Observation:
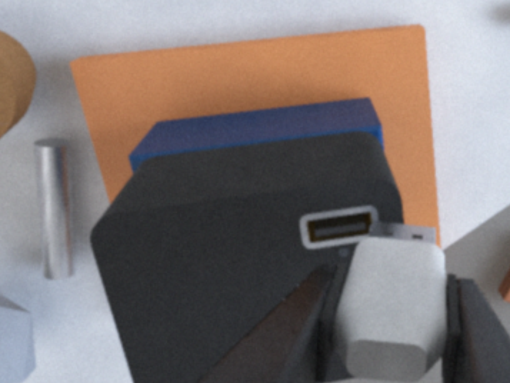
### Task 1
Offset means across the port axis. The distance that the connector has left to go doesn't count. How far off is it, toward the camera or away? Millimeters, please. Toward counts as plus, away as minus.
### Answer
-2.5 mm
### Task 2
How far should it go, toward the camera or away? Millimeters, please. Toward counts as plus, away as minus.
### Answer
+2.5 mm
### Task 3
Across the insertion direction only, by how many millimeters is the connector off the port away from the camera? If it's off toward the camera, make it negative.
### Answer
+2.5 mm
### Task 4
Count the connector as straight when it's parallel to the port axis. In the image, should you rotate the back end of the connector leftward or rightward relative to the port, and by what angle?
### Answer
Rightward, 10°
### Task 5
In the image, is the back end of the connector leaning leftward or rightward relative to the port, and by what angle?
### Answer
Leftward, 10°
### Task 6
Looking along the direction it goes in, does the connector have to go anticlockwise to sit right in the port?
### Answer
Yes
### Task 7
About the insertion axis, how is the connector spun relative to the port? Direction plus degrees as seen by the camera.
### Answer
CW 11°
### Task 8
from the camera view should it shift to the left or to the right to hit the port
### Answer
to the left
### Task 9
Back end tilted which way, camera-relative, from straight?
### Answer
Toward the camera.
